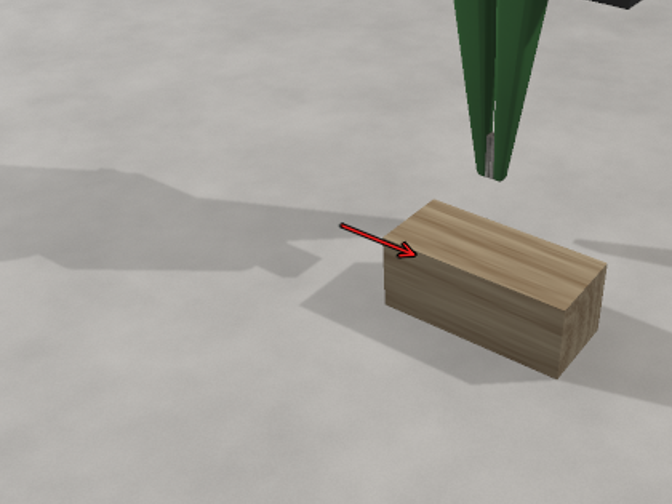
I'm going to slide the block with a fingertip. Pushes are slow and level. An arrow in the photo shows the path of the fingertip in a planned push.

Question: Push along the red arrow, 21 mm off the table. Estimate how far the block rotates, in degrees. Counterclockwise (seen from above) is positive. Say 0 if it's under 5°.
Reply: 0
